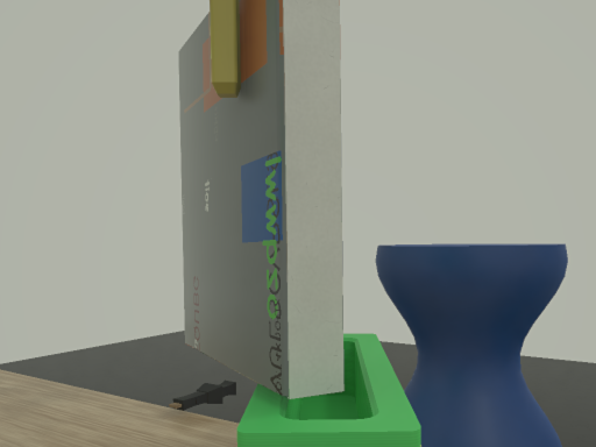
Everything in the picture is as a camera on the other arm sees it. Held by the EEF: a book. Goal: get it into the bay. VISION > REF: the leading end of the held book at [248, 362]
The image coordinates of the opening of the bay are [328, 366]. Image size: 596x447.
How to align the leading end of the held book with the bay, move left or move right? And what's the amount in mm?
20.9 mm right
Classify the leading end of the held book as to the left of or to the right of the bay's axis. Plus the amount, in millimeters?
20.9 mm left
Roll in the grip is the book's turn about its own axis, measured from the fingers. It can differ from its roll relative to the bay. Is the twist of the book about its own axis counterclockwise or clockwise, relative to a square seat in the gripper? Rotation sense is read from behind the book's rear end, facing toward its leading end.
counterclockwise
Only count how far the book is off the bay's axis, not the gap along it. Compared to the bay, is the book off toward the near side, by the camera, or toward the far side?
Toward the far side, 2.3 mm.
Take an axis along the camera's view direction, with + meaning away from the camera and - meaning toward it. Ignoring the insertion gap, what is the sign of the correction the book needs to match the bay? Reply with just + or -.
-
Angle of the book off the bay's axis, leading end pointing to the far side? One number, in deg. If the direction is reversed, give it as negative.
-2
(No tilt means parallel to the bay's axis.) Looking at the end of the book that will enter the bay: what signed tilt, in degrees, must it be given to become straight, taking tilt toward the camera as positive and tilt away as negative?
-2°
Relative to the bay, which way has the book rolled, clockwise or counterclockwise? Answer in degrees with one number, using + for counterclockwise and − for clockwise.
28
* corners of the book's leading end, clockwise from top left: [185, 343], [225, 340], [345, 390], [286, 399]
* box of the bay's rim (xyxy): [283, 337, 374, 418]
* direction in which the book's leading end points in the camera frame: [0.01, 1.00, 0.04]
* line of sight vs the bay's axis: 77°
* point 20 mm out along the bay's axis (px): [327, 290]
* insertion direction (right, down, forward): [0.01, 1.00, 0.07]
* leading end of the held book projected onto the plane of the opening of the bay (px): [248, 367]
